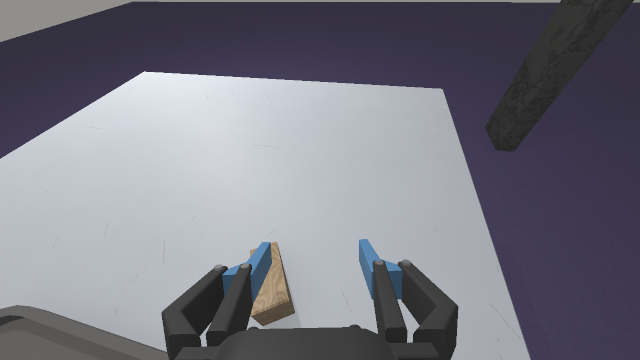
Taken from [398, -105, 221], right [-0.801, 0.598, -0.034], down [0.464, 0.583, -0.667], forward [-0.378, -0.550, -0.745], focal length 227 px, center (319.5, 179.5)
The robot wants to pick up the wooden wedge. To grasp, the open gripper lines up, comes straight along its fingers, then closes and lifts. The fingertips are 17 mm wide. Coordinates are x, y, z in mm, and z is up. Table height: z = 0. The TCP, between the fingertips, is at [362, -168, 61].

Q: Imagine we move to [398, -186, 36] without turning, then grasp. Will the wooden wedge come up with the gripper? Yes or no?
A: No

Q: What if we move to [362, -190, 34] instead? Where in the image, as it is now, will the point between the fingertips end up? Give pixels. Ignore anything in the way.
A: [302, 246]

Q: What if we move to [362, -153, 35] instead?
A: [328, 280]
